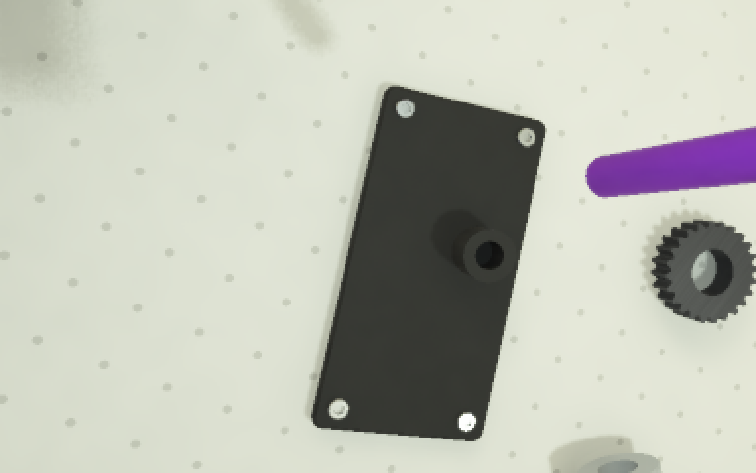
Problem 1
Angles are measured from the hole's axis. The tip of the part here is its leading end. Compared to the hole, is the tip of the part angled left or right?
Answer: Left.

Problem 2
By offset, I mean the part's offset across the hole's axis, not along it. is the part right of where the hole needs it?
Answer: no

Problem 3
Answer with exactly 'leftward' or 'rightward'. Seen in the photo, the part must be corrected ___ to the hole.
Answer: rightward

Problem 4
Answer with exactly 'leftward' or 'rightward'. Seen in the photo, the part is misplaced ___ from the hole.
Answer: leftward

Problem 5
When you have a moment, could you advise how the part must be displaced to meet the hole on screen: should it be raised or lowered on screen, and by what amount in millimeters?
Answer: Lowered, 19.7 mm

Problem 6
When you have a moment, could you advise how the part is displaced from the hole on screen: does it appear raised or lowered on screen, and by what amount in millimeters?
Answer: Raised, 19.7 mm

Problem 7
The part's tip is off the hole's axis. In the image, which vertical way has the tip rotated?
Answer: Down

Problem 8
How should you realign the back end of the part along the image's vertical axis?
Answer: Tilt it down

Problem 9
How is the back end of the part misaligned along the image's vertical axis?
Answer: Tilted up
